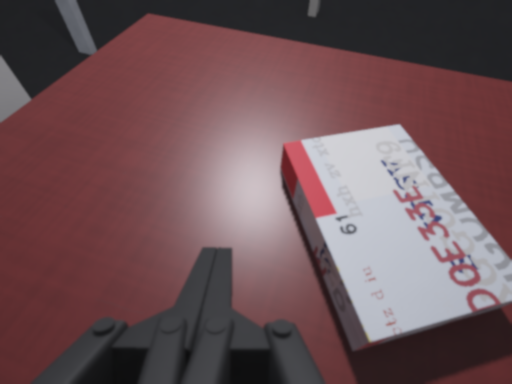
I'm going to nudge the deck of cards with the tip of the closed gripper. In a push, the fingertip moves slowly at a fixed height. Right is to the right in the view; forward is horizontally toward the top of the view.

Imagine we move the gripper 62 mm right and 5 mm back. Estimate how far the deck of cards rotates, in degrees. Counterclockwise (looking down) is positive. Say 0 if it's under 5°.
18

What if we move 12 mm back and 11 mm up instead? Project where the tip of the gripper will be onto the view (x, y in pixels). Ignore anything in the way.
[211, 295]
